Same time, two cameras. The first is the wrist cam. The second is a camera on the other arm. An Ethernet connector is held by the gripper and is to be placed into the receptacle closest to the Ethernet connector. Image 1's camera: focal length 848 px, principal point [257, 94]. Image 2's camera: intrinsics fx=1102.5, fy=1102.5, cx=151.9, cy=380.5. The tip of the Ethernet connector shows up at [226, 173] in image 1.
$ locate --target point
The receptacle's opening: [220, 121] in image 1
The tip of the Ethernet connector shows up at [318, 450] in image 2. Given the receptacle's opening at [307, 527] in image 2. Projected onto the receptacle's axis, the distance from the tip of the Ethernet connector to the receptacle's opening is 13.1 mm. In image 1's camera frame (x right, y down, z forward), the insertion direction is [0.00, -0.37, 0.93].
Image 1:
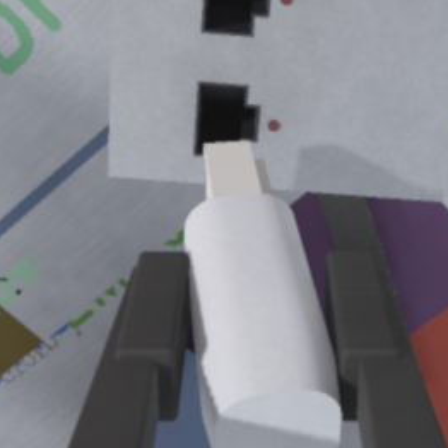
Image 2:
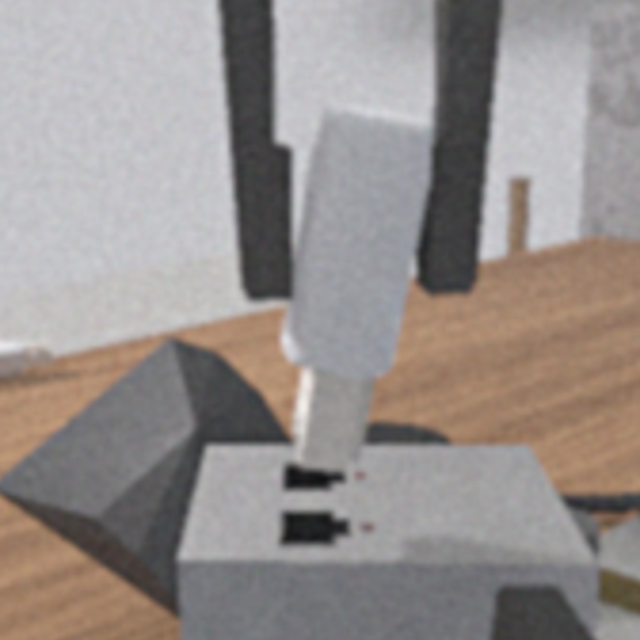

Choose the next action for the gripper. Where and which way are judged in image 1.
Tilt the Ethernet connector's back end 9.1° left and 7.5° toward the camera, pivoting on its tip. Twist it 4.9° clockwise, as seen from its back end. Move the Ethernet connector 1.7 mm left and 2.8 mm toward the camera. Then push it straight in.
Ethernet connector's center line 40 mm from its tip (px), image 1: [267, 383]
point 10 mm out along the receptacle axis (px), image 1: [217, 147]
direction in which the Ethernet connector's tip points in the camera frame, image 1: [-0.14, -0.49, 0.86]
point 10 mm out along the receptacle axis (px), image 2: [307, 464]
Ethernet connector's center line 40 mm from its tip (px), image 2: [367, 174]
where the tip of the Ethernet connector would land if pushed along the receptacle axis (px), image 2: [319, 535]
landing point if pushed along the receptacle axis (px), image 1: [229, 137]
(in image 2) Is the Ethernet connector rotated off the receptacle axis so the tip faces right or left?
left
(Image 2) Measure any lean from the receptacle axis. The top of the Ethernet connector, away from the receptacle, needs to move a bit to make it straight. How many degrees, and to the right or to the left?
9.0° to the left
